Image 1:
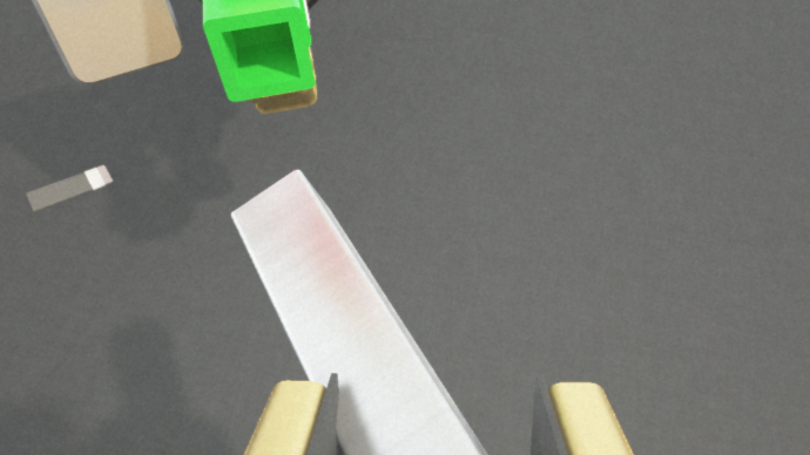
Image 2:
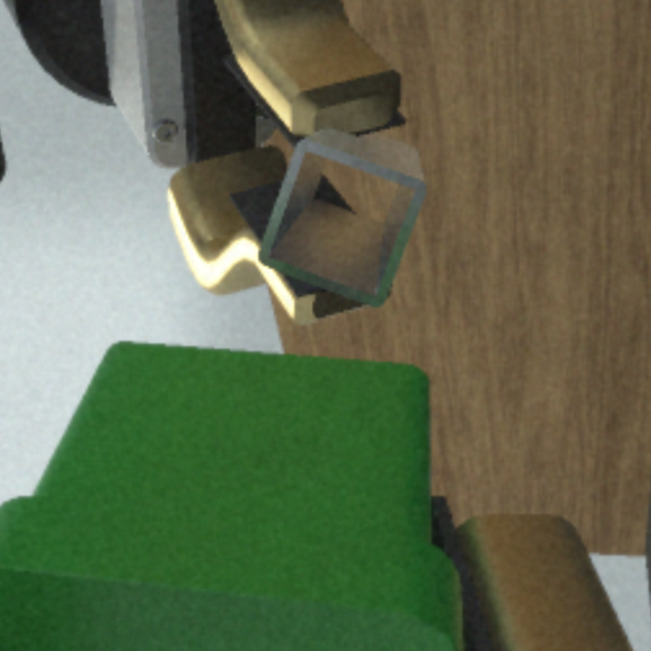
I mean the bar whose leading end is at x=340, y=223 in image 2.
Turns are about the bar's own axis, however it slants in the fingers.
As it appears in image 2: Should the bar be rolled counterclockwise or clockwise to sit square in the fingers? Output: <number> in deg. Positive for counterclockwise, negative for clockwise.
17.2

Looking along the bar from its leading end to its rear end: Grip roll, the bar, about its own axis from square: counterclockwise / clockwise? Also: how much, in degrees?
17.2° clockwise

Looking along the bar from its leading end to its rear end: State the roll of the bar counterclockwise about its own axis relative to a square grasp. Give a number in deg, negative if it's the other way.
-17.2
